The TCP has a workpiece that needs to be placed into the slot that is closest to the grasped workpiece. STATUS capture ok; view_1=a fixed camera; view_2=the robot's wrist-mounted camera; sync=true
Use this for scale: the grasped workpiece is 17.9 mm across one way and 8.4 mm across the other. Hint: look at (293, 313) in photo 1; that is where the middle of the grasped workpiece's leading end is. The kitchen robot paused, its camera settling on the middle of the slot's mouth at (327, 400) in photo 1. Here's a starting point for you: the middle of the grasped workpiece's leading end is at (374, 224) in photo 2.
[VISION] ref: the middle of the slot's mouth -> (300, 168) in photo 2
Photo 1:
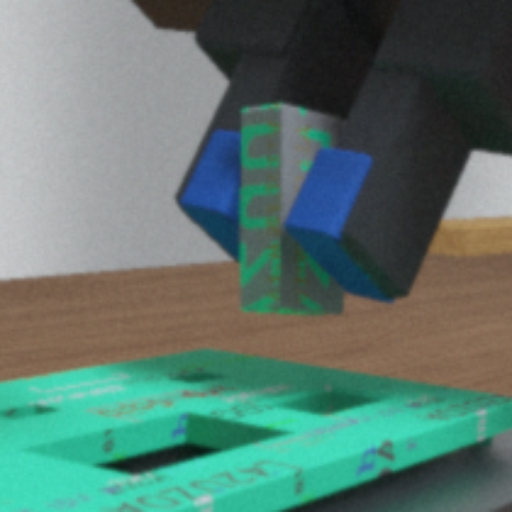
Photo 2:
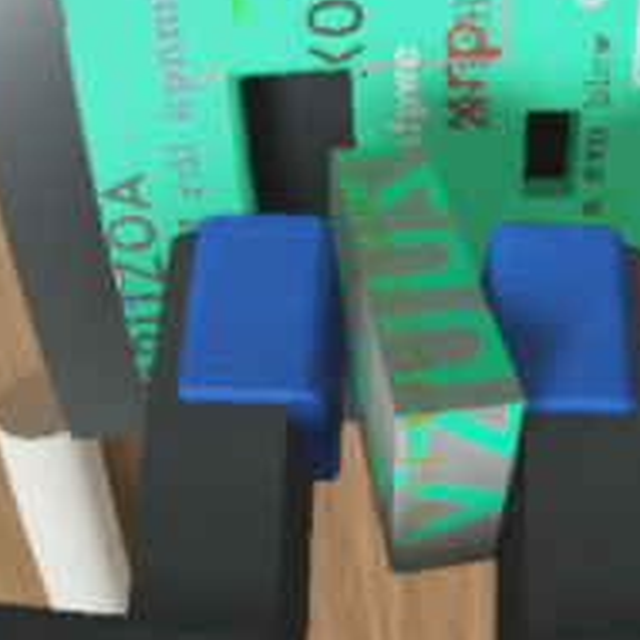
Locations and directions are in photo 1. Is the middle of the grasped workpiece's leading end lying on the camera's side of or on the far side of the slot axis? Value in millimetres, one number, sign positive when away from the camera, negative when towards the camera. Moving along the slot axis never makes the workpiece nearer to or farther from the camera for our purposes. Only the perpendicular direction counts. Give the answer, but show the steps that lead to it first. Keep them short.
Photo 1: leading end at (293, 313), slot at (327, 400)
Photo 2: leading end at (374, 224), slot at (300, 168)
Let g be the gap along the axis, d the offset away from photo 1's camera, and s the offset to the right in photo 1
s ≈ -6.5 mm
In photo 1 it looks 14.2 mm out along the axis: 0.98 g + 0.19 d = 14.2
In photo 2 it looks 7.4 mm across the axis (right is positive): 0.68 d - 0.74 s = 7.4
Solving: g = 13.8 mm, d = 3.8 mm
Final answer: +3.8
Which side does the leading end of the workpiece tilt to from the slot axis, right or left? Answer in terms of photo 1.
Right
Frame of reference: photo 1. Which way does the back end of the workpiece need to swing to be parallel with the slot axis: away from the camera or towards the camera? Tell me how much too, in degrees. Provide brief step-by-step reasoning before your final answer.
If it were straight, the workpiece would be seen about 83° from end-on
It's seen about 92° from end-on
Its back end leans 92 - 83 = 9° away from the camera, so its leading end points towards the camera
Final answer: 9 degrees towards
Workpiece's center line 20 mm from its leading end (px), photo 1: (294, 192)
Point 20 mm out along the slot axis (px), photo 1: (333, 280)
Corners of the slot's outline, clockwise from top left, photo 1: (260, 403), (331, 386), (391, 396), (323, 414)
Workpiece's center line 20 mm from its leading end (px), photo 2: (416, 372)
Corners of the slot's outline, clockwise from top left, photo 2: (233, 78), (352, 69), (363, 250), (256, 257)
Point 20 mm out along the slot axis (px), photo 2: (292, 267)
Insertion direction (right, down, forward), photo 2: [-0.13, -0.60, 0.79]
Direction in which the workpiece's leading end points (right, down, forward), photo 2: [-0.26, -0.68, 0.69]
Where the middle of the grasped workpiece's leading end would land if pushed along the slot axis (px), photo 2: (370, 161)
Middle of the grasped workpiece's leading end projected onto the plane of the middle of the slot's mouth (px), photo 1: (289, 393)
